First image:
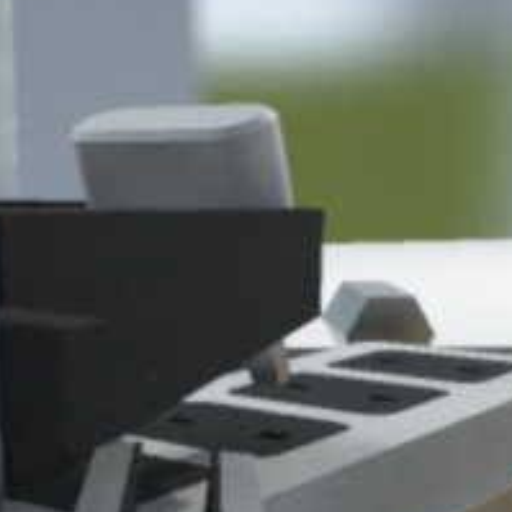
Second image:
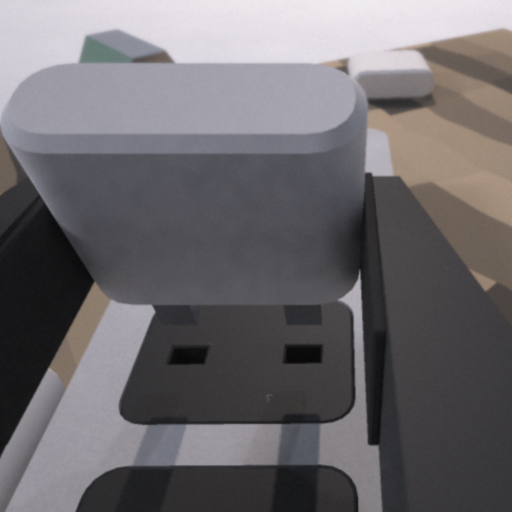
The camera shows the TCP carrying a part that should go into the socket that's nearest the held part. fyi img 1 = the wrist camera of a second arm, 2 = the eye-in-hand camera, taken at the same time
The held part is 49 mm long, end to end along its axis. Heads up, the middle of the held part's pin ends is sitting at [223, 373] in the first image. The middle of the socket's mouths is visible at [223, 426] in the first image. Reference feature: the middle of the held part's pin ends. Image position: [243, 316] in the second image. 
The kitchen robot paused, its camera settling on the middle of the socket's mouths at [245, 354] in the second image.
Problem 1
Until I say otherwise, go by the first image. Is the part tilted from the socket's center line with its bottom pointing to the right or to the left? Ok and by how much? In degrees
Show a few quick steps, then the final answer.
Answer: Bottom at [223, 373]
30 mm back along its center line: [190, 225]
If it were straight, that would be at [223, 212]
The difference has a component of 32.5 px to the left
At about 5.57 px/mm, that's 32.5 / 5.57 = 5.8 mm
Its top leans asin(5.8 / 30) = 11° that way, so its bottom points to the right
=> 11 degrees right
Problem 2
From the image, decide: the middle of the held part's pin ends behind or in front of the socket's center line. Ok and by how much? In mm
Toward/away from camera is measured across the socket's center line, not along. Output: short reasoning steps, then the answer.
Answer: The first image: bottom at [223, 373], socket at [223, 426]
The second image: bottom at [243, 316], socket at [245, 354]
Let g be the gap along the axis, d the offset away from the first image's camera, and s the offset to the right in the first image
s ≈ 0.0 mm
In the first image it looks 9.9 mm out along the axis: 0.97 g + 0.23 d = 9.9
In the second image it looks 6.7 mm out along the axis: 0.73 g + 0.63 d + 0.28 s = 6.7
Solving: g = 10.6 mm, d = -1.6 mm
=> 1.6 mm in front
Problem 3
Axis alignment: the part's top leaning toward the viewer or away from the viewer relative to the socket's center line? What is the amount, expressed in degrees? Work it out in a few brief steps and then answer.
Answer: If it were straight, the part would be seen about 79° from end-on
It's seen about 63° from end-on
Its top leans 79 - 63 = 16° toward the viewer, so its bottom points away from the viewer
=> 16 degrees toward
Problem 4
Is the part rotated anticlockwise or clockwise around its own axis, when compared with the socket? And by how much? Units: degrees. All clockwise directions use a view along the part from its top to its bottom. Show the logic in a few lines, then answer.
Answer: Across its bottom, its midline runs from [165, 365] to [285, 383]
Matched to the socket, that would run from [165, 365] to [285, 383]
So it's rolled about 0°
=> 0 degrees
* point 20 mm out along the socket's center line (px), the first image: [223, 323]
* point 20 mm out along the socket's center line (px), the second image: [233, 269]
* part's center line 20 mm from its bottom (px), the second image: [225, 251]
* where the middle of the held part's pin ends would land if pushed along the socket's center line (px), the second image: [249, 358]
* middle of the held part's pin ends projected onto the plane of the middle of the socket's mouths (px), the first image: [223, 428]
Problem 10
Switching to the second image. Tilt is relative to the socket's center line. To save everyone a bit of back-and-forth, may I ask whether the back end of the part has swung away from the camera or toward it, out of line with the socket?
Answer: Toward
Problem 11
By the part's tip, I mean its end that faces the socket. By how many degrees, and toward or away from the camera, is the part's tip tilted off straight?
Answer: 20 degrees, away from the camera.
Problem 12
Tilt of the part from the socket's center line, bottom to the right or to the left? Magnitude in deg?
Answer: 4 degrees right
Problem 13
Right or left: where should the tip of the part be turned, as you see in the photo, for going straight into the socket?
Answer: left
